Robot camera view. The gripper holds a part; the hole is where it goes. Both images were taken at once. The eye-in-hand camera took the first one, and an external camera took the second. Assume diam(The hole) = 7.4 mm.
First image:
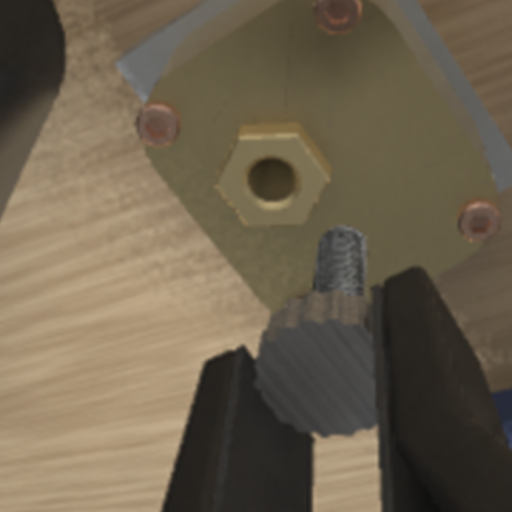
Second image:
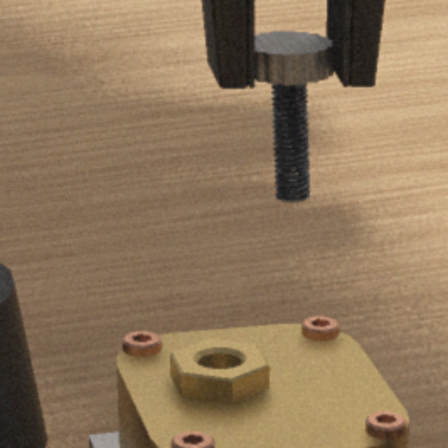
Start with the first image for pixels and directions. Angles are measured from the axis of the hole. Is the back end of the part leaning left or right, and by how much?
Left, 3°
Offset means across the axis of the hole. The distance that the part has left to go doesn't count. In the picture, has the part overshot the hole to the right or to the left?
It has overshot to the right.
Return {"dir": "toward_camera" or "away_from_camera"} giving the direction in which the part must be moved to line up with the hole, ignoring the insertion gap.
{"dir": "away_from_camera"}
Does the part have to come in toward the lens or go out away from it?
out
